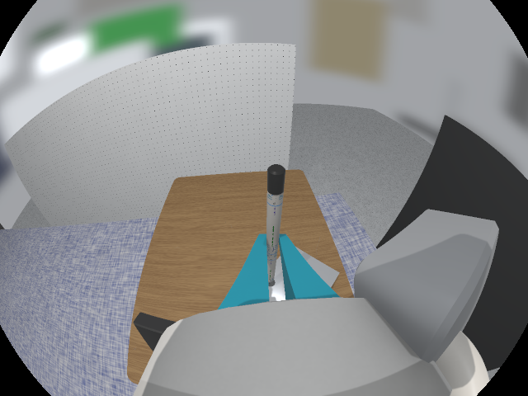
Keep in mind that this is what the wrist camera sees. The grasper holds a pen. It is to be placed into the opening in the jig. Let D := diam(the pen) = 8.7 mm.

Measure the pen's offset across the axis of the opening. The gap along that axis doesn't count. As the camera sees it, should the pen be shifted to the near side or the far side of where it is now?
the far side
